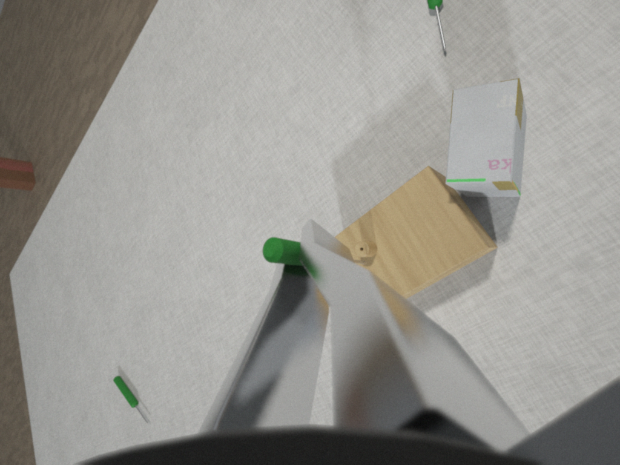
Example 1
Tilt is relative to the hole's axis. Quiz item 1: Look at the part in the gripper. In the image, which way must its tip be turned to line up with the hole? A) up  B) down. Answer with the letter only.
A

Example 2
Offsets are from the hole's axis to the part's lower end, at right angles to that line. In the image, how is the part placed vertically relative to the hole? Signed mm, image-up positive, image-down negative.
-8.1 mm

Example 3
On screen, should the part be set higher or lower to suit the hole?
higher

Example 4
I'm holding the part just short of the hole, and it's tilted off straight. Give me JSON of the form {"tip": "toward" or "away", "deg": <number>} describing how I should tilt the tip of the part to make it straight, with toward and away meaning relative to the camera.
{"tip": "toward", "deg": 5}

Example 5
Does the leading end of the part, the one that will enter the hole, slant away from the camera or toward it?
away

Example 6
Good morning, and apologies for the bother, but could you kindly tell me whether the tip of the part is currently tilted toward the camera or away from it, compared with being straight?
Away

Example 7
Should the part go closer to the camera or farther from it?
Farther

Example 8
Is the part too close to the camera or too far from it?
Too close

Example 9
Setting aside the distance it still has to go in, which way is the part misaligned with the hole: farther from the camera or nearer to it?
Nearer
